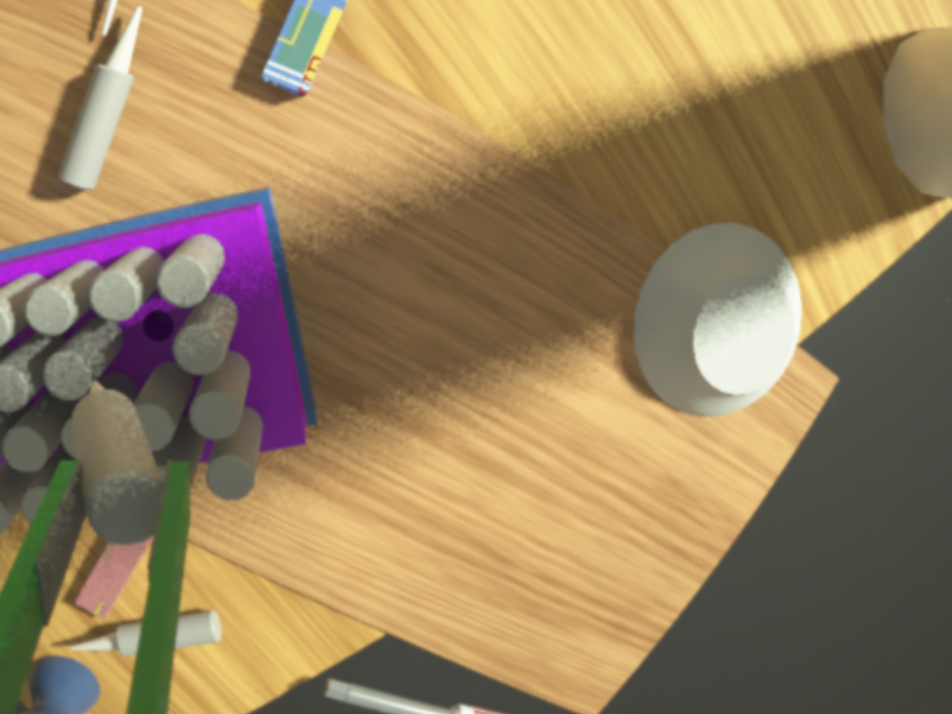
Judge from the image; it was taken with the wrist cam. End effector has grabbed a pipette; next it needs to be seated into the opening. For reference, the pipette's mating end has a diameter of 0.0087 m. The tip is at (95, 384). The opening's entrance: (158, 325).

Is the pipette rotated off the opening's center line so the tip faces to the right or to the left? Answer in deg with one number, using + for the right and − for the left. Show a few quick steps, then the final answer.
Tip at (95, 384)
50 mm back along its center line: (116, 465)
If it were straight, that would be at (34, 463)
The difference has a component of 78.3 px to the right
At about 4.98 px/mm, that's 78.3 / 4.98 = 15.7 mm
Its back end leans asin(15.7 / 50) = 18° that way, so its tip points to the left
=> -18
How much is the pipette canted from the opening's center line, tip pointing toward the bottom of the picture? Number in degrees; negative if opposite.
-1
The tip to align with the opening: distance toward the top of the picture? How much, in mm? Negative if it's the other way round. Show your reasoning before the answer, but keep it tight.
Tip at (95, 384), opening at (158, 325)
Gap along the axis ≈ 70.9 mm
Pushed straight in, it lands at (146, 319)
Its miss has a component of 6.2 px toward the top of the picture
Scale that way ≈ 2.95 px/mm
Offset = 6.2 / 2.95 = 2.1 mm
=> -2.1
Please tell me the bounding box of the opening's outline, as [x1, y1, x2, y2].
[142, 310, 174, 341]
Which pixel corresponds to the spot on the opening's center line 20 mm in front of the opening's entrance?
(147, 341)
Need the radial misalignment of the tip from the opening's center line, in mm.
4.3 mm
